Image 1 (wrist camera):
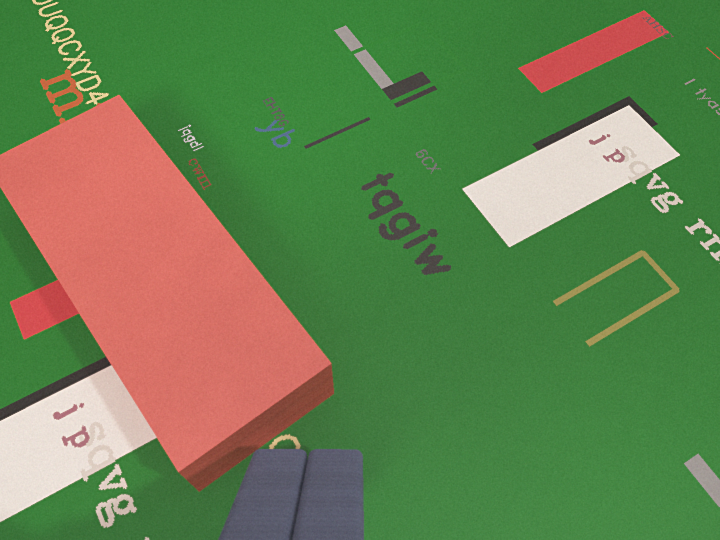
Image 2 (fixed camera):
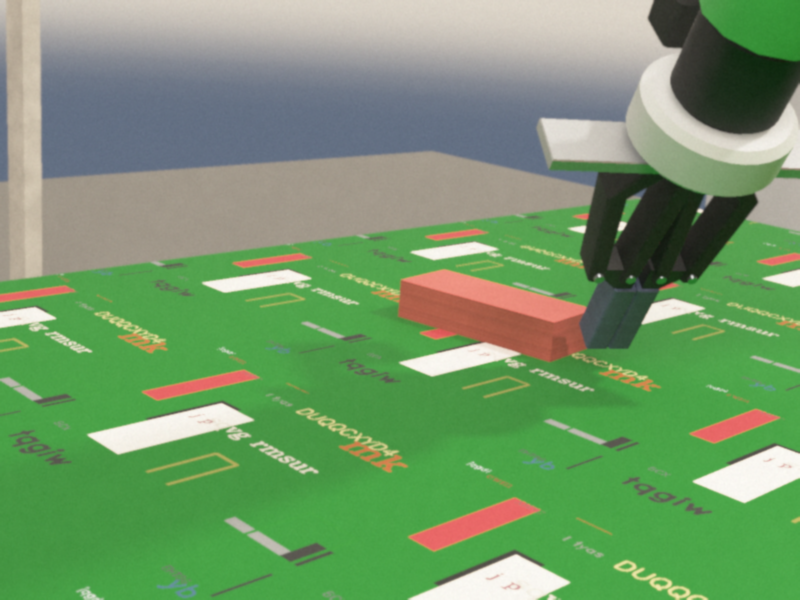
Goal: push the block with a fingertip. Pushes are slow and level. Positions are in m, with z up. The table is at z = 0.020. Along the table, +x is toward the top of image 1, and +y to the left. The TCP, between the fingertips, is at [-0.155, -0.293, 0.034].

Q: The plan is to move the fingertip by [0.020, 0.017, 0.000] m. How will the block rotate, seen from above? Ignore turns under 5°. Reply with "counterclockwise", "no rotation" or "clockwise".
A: no rotation

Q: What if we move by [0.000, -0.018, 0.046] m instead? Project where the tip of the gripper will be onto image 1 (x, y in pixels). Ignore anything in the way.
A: [414, 424]

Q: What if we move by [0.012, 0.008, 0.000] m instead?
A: [273, 429]
